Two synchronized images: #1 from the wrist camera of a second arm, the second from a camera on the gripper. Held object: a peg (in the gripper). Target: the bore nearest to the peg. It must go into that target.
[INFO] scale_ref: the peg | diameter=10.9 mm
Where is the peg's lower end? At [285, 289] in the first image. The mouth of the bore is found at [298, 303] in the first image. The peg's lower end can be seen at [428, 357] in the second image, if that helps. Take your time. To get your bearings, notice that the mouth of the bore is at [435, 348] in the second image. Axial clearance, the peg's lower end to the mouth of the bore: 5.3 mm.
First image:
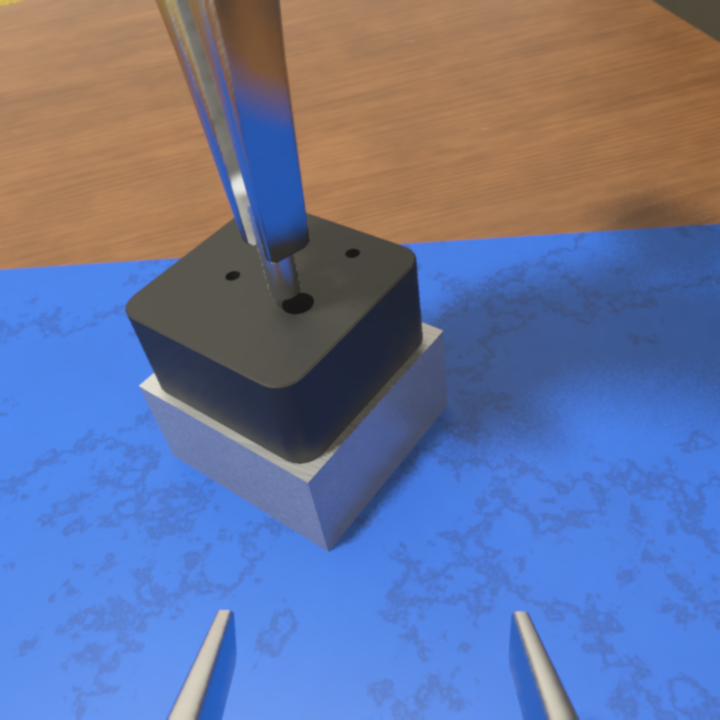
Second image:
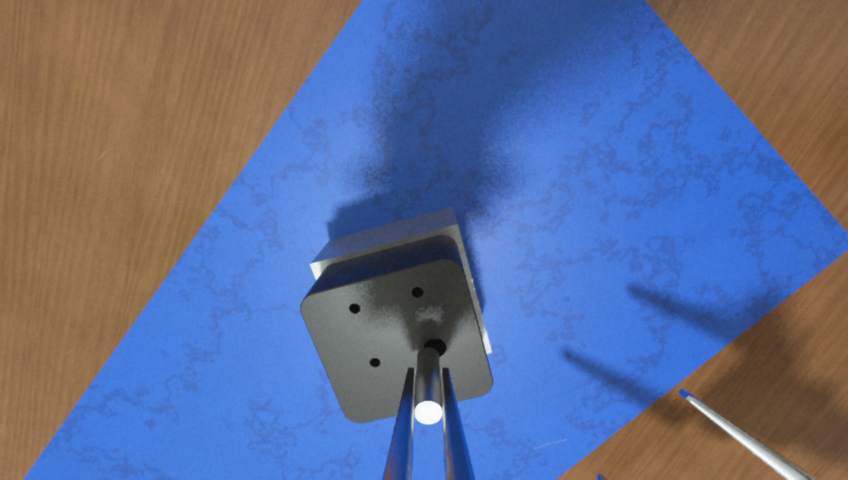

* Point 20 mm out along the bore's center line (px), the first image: [286, 257]
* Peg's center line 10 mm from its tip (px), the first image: [279, 266]
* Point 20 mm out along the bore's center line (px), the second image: [436, 373]
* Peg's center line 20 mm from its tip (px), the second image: [428, 384]
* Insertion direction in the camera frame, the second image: [0.01, -0.30, 0.95]
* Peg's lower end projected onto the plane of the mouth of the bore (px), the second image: [428, 351]
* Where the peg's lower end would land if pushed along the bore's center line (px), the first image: [288, 301]
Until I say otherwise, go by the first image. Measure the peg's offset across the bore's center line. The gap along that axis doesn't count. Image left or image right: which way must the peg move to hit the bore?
Image right
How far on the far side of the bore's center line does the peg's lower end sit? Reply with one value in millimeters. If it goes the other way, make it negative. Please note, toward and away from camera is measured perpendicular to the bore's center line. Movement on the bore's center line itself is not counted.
+2.5
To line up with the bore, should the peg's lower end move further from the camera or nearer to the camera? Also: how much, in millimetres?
Nearer, 2.5 mm
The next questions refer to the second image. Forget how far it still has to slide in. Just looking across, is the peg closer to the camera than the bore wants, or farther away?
farther away
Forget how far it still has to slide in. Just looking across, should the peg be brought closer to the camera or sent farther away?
closer
